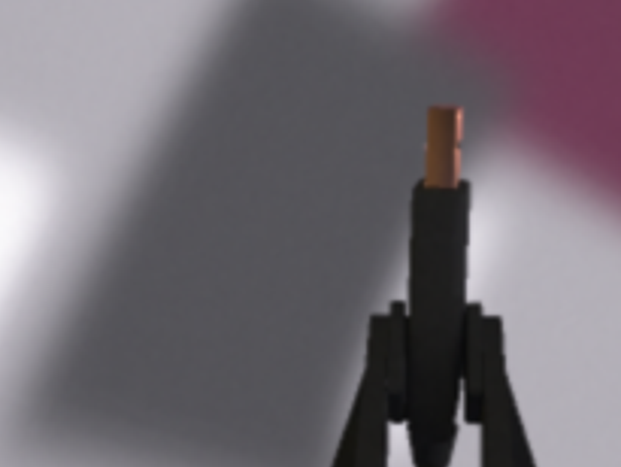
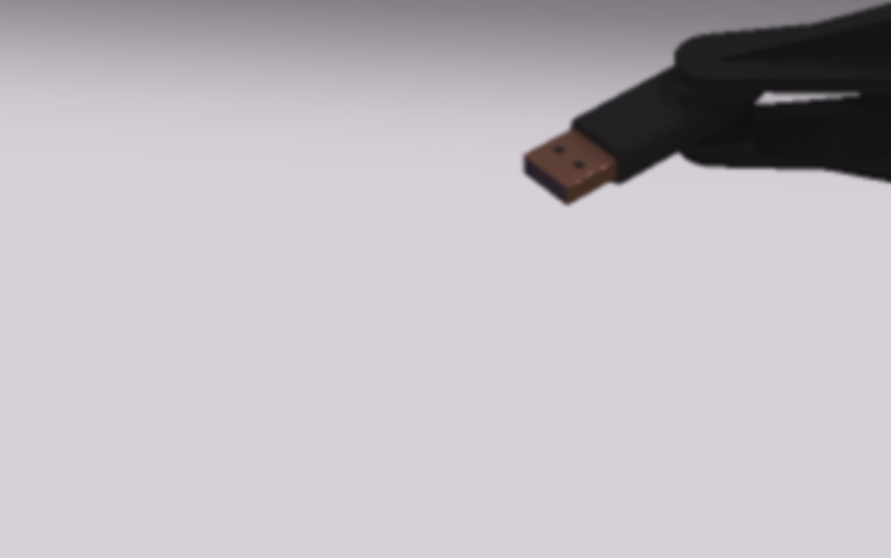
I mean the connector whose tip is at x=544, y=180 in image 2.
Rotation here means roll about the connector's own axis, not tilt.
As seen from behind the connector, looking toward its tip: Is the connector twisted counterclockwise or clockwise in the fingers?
counterclockwise
